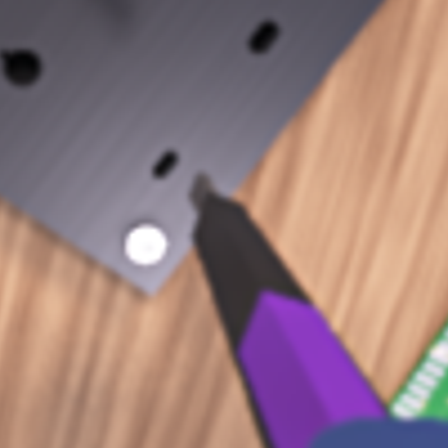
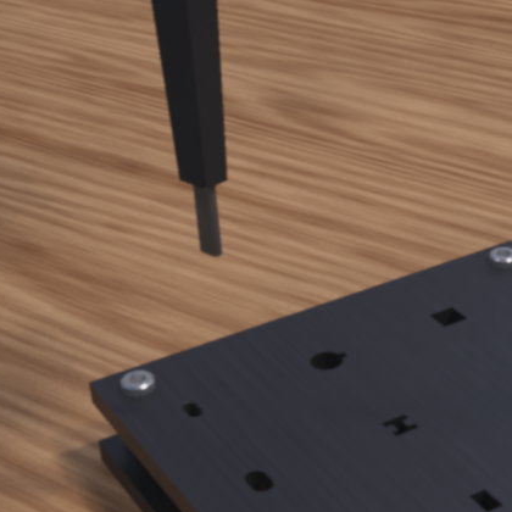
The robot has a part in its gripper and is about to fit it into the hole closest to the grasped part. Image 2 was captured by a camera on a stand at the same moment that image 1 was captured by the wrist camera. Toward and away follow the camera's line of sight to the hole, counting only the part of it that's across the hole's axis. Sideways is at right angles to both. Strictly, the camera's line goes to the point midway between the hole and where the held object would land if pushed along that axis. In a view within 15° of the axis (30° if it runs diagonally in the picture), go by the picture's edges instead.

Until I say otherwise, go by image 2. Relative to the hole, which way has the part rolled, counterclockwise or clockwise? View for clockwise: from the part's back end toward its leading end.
counterclockwise
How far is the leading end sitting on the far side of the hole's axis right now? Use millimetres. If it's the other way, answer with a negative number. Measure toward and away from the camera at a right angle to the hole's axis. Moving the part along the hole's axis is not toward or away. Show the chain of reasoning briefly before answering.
Image 2: leading end at [211, 252], hole at [192, 409]
Image 1: leading end at [198, 186], hole at [165, 165]
Let g be the gap along the axis, d the offset away from image 2's camera, and s the offset to the right in image 2
s ≈ 5.0 mm
In image 2 it looks 20.2 mm out along the axis: 0.83 g + 0.55 d - 0.01 s = 20.2
In image 1 it looks 2.3 mm across the axis (right is positive): -0.99 d - 0.1 s = 2.3
Solving: g = 26.3 mm, d = -2.8 mm
=> -2.8
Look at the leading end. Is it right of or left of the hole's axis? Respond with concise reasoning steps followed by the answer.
Leading end at [211, 252], hole at [192, 409]
Gap along the axis ≈ 26.2 mm
Pushed straight in, it lands at [228, 415]
Its miss has a component of 35.9 px right
Scale that way ≈ 7.12 px/mm
Offset = 35.9 / 7.12 = 5.0 mm
=> right
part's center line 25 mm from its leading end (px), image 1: [242, 270]
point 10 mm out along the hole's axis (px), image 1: [177, 189]
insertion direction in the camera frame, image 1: [-0.02, -0.48, 0.88]
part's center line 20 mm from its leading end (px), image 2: [196, 111]
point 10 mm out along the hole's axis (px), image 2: [184, 349]
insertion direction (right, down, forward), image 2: [0.03, 0.87, 0.49]
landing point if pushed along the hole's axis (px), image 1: [164, 121]
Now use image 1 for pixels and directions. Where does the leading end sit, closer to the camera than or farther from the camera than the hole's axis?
closer
